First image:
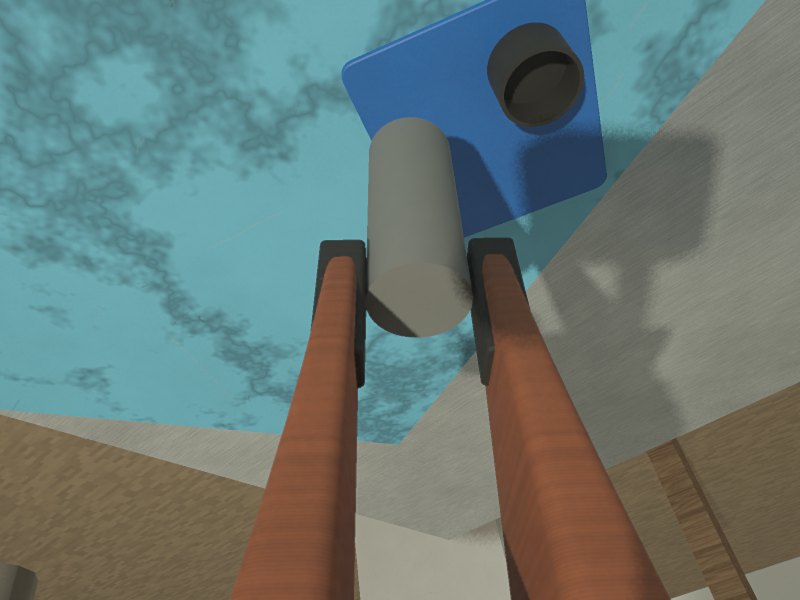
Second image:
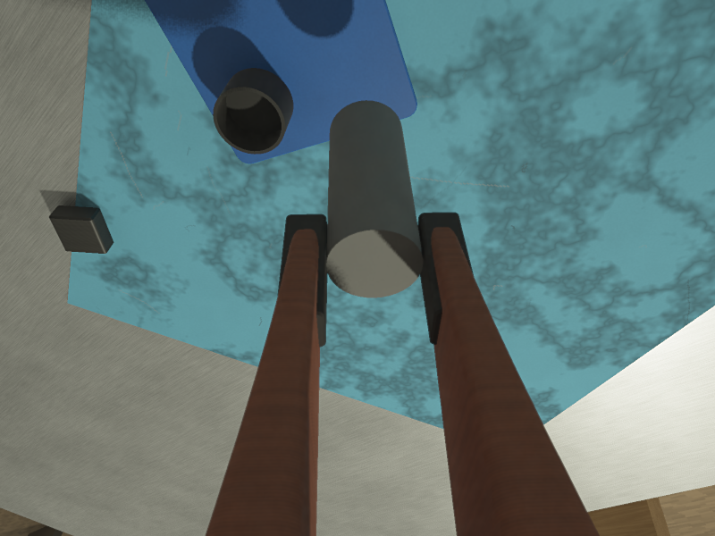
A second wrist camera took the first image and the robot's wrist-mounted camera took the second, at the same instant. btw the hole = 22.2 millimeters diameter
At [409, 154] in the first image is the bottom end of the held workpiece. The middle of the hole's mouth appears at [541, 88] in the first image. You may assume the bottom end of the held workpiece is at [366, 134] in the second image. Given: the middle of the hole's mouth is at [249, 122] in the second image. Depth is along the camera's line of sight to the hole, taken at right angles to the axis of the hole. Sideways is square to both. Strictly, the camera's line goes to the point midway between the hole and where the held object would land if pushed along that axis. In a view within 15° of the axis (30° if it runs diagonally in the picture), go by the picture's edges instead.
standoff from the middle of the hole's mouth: 16.7 mm
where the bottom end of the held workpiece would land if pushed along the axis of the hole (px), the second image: [370, 108]
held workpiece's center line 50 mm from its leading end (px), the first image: [417, 283]
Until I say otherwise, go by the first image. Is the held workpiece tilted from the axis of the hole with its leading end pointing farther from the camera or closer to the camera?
farther
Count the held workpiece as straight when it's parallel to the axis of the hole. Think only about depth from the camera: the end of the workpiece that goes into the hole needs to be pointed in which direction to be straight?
Toward the camera
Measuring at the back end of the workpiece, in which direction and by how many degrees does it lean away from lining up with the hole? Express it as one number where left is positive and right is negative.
+5°
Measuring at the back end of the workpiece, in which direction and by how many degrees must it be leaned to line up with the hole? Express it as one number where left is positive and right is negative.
-5°
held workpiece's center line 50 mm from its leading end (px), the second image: [373, 248]
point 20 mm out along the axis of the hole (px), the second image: [233, 153]
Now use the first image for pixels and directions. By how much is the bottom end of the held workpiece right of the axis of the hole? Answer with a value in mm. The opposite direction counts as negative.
-39.9
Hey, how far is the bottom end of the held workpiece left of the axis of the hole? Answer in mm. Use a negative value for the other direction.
39.9
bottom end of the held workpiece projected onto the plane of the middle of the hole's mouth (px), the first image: [400, 121]
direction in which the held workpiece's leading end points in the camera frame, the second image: [-0.02, -0.72, 0.70]
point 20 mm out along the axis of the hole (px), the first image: [564, 126]
